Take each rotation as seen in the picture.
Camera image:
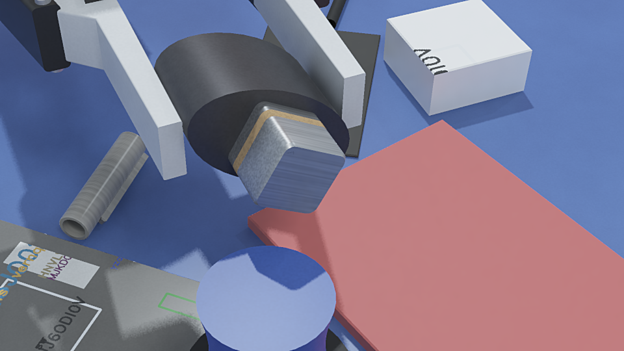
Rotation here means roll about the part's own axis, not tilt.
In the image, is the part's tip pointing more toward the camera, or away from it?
Toward
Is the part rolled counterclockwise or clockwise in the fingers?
Clockwise
